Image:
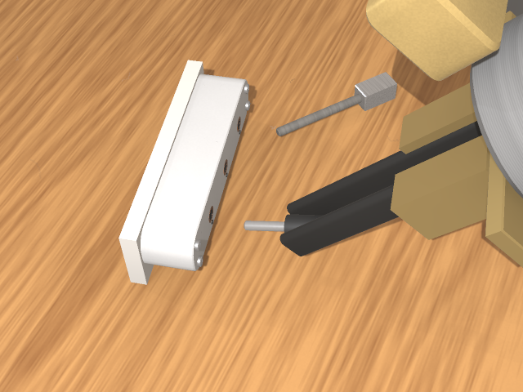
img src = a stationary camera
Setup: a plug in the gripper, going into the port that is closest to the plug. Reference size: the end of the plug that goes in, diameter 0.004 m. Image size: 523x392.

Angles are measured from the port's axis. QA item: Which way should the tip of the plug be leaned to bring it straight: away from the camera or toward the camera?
The tip should be leaned 10° toward the camera.
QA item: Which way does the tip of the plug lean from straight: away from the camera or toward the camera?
The tip leans 10° away from the camera.
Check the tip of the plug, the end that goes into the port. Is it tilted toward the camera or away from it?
Away from it
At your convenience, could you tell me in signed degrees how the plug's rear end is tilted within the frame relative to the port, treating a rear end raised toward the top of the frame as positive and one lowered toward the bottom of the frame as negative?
+6°
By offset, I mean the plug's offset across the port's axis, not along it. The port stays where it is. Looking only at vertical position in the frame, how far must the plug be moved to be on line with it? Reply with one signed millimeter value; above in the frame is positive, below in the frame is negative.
+2.4 mm
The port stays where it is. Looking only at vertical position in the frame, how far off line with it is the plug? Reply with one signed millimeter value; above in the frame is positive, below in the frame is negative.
-2.4 mm
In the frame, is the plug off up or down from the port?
down
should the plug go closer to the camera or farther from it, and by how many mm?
farther from the camera, 4.8 mm
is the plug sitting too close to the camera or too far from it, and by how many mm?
too close to the camera, 4.8 mm
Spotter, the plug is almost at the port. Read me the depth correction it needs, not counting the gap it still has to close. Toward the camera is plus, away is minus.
-4.8 mm
